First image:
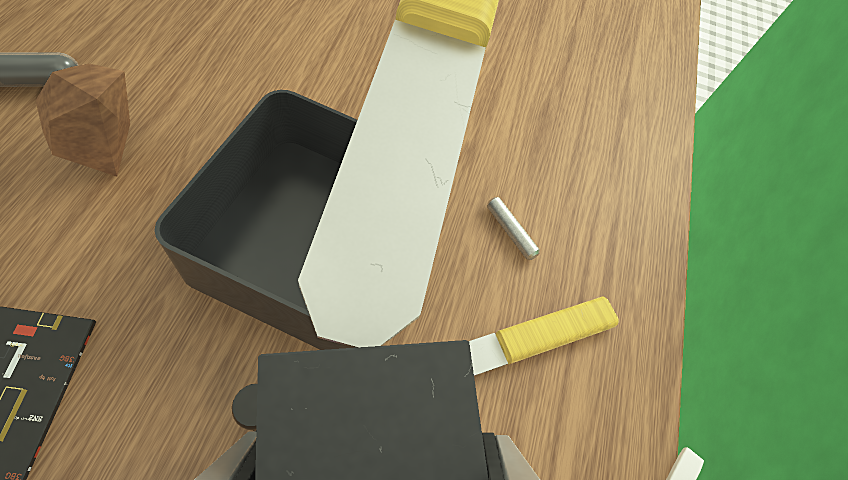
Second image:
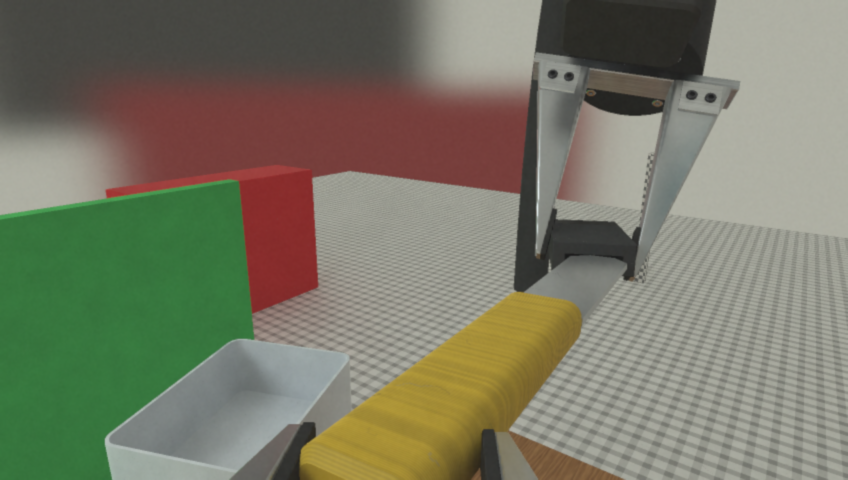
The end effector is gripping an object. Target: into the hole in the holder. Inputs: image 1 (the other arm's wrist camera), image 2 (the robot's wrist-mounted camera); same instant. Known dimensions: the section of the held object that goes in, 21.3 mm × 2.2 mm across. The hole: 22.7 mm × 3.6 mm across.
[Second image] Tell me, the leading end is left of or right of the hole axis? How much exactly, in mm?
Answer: Right, 3 mm
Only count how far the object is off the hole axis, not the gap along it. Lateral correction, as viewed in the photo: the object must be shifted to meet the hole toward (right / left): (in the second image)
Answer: Left
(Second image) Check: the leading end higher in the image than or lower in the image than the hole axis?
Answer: Higher
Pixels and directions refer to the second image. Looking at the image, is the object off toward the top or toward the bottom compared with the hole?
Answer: It's off toward the top of the image.
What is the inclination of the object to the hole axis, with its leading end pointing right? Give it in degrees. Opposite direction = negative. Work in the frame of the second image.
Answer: 19
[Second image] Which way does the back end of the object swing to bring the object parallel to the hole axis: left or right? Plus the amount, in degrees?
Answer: Right, 19°
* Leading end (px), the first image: (345, 344)
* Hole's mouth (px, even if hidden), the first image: (365, 354)
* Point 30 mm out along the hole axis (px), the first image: (355, 194)
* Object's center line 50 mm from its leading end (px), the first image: (416, 113)
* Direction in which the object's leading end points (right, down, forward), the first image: [-0.22, 0.86, -0.45]
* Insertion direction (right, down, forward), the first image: [0.10, 0.91, -0.39]
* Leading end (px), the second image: (602, 258)
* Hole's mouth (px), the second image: (593, 259)
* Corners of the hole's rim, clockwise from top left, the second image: (564, 253), (623, 256), (622, 265), (564, 261)
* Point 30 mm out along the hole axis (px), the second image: (603, 279)
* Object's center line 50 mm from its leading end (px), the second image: (566, 292)
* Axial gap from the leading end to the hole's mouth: 2 mm
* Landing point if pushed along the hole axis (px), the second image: (601, 257)
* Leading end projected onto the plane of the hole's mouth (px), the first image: (345, 354)
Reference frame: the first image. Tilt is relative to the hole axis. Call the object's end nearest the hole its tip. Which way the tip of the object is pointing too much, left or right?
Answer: It points too much to the left.
